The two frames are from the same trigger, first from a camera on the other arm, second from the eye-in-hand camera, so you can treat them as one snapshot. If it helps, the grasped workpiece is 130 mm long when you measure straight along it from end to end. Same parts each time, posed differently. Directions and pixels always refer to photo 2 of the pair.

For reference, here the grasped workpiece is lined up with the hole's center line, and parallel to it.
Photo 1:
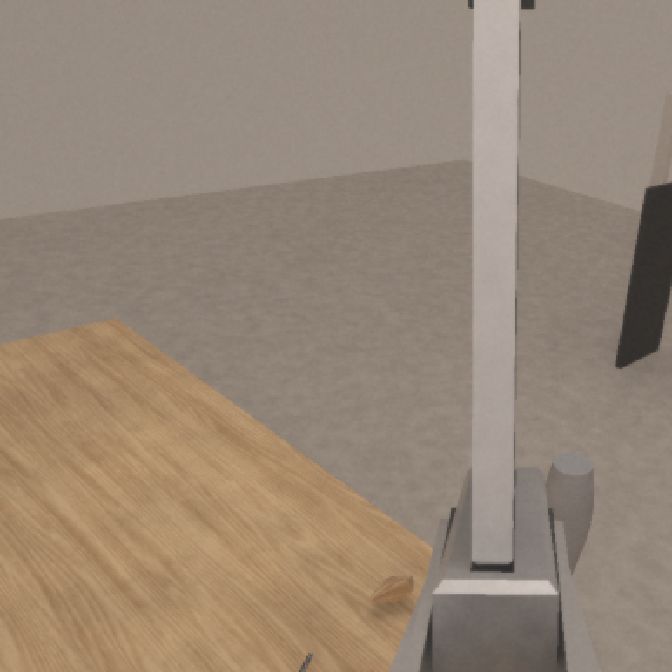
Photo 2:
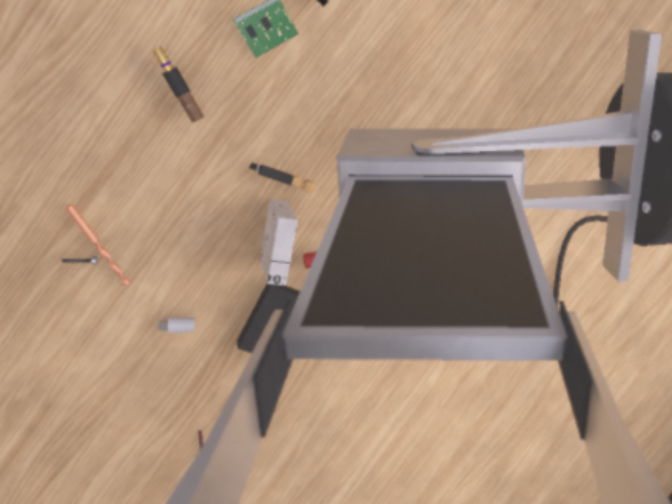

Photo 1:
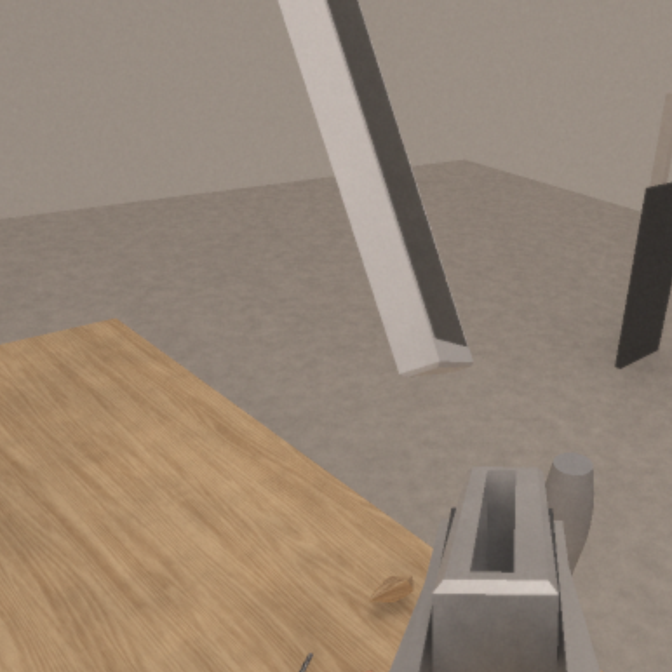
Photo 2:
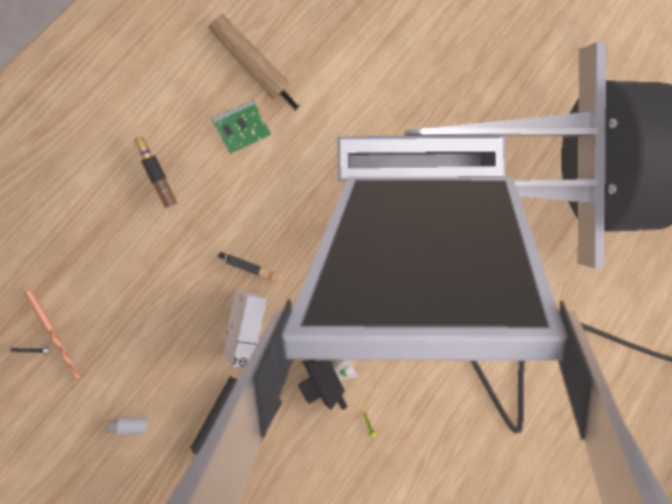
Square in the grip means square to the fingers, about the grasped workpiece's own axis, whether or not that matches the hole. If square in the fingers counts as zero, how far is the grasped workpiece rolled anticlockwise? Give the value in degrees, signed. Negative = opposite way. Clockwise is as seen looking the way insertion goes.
0
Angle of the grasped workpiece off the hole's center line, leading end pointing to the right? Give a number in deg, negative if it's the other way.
+6
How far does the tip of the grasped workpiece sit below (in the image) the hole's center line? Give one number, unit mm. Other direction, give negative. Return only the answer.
+11.6
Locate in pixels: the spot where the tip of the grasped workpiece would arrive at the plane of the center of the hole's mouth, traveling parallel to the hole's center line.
(424, 183)
